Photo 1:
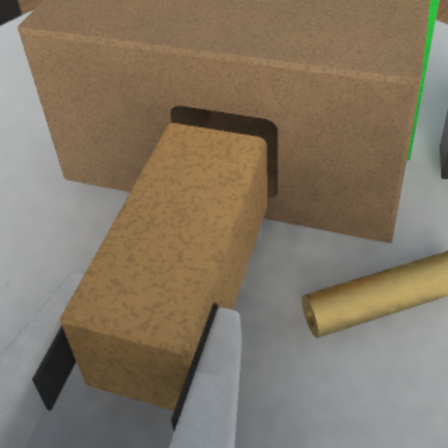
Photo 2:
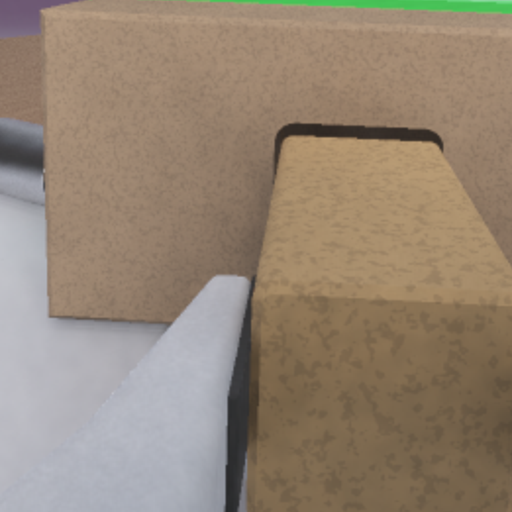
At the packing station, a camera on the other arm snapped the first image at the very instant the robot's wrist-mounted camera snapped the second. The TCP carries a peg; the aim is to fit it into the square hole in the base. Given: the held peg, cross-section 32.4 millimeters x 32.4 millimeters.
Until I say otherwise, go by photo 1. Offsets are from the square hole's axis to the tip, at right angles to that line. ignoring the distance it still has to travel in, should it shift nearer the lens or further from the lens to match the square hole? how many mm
further from the lens, 1 mm

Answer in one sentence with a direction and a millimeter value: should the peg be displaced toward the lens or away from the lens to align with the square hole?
It should be displaced 1 mm away from the lens.
